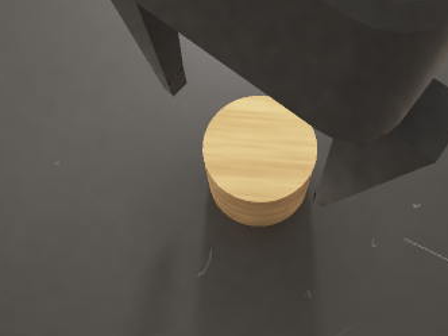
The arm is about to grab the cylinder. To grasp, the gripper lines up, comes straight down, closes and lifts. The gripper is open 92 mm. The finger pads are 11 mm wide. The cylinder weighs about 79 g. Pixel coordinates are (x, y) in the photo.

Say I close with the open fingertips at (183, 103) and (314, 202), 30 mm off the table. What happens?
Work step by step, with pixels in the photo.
Way in: clear.
The fingers overlap it by 19 mm from their tips.
Width at the pads: 58 mm
Once gripped, the pads press on it head-on.
Weight: about 79 g
Center of mass: (259, 163), 0 mm horizontally from the middle of where it's gripped
The pads can hold that.
Answer: It's held firmly, and lifts cleanly.
